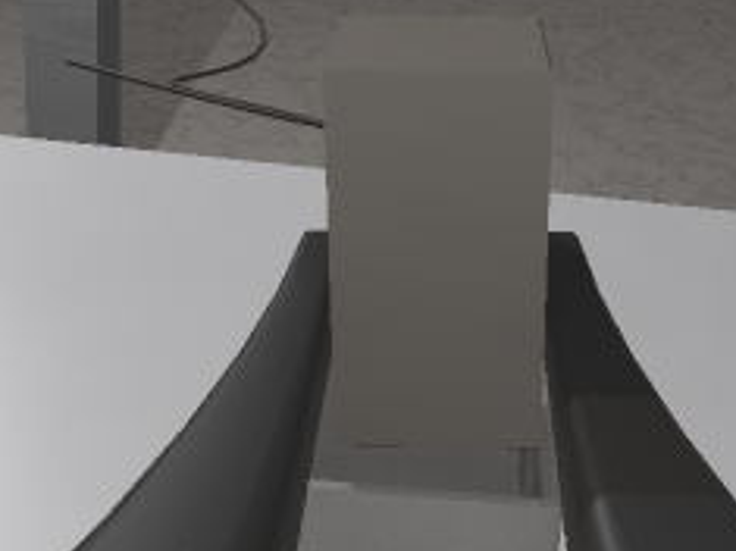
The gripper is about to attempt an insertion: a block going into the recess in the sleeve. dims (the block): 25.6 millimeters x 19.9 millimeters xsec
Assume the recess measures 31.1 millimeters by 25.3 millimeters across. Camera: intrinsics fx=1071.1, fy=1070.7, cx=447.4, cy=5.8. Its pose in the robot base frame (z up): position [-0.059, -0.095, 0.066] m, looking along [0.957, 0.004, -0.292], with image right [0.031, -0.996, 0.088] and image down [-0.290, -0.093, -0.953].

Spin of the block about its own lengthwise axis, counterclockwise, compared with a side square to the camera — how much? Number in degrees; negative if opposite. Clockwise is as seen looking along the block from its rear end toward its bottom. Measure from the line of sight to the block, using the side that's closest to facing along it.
-1
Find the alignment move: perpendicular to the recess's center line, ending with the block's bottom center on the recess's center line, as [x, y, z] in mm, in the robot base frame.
[0.3, 2.0, 0.0]
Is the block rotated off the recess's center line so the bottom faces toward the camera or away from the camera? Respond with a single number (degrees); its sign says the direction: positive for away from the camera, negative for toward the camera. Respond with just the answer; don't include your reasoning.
0
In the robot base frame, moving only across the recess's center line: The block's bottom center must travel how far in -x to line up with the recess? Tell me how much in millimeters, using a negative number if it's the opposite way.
0
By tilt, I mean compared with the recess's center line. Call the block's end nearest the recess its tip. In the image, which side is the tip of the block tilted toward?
Right
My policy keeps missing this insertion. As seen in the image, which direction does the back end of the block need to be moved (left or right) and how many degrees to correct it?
Right, 5 degrees
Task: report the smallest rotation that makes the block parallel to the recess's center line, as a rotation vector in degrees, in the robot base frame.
[5, 0, 0]
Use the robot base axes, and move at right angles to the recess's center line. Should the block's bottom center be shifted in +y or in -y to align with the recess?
+y
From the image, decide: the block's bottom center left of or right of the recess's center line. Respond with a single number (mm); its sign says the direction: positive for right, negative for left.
2
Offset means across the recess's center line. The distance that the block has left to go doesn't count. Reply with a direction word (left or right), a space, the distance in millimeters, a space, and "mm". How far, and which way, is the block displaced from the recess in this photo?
right 2 mm
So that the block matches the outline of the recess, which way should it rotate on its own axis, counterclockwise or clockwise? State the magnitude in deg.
0°
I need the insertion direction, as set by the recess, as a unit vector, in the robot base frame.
[0.00, 0.00, -1.00]
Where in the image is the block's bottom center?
(439,398)
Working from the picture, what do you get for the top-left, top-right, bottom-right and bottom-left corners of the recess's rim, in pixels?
(319,347), (531,365), (544,490), (293,469)
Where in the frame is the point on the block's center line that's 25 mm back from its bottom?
(439,231)
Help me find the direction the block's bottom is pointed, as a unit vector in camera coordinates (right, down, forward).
[0.00, 0.96, 0.29]
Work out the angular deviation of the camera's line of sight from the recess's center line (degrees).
52°
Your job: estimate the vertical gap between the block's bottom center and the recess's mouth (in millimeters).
3 mm
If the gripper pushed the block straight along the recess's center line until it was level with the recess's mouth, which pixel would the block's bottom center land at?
(437,415)
